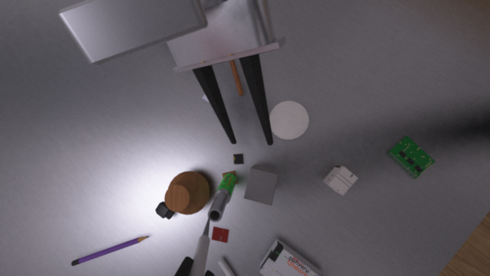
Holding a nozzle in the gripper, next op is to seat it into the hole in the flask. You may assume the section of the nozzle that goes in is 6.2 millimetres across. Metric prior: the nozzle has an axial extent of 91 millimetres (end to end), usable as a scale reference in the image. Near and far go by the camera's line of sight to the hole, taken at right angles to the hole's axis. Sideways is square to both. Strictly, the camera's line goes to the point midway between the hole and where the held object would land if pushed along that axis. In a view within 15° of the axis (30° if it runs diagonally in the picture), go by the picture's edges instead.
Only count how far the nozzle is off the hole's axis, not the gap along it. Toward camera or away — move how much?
2.6 mm toward the camera.
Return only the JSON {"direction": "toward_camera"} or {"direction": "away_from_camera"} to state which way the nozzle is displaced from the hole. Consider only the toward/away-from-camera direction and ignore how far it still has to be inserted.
{"direction": "away_from_camera"}
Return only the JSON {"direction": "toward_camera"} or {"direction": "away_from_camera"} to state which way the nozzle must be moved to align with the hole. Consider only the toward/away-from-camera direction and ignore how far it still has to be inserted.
{"direction": "toward_camera"}
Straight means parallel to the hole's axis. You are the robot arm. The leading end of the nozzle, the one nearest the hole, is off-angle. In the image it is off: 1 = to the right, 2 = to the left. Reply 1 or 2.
2
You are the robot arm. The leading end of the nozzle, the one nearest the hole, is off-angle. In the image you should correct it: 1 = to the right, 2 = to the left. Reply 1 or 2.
1
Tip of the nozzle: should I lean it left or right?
Right.
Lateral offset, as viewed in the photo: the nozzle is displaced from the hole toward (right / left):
Left
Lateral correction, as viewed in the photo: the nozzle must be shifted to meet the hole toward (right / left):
Right
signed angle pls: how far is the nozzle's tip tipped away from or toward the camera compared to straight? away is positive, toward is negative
+4°
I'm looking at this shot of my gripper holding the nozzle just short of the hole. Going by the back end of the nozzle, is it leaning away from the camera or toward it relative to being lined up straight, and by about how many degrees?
Toward the camera, 4°
